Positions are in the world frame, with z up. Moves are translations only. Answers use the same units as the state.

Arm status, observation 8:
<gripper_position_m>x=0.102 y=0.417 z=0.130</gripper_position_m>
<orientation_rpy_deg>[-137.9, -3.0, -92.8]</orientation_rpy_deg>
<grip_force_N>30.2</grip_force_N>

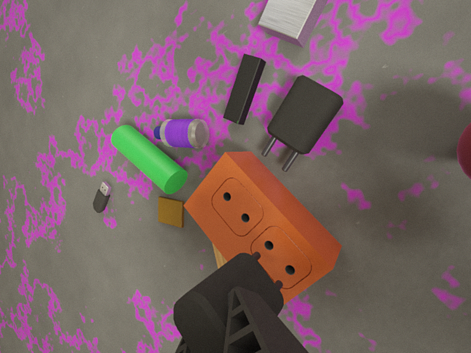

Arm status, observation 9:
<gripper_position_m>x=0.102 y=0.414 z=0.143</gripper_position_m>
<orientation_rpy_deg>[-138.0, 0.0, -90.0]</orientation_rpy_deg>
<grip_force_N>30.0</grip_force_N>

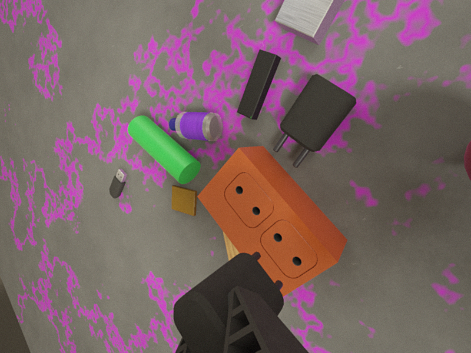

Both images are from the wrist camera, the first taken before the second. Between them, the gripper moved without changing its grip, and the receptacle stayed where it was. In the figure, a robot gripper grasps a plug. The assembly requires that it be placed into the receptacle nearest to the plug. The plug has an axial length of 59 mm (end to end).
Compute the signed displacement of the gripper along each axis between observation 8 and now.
x=0.000 y=-0.003 z=0.013
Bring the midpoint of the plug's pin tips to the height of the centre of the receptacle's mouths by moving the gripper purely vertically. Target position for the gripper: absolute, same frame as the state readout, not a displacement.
x=0.102 y=0.414 z=0.113
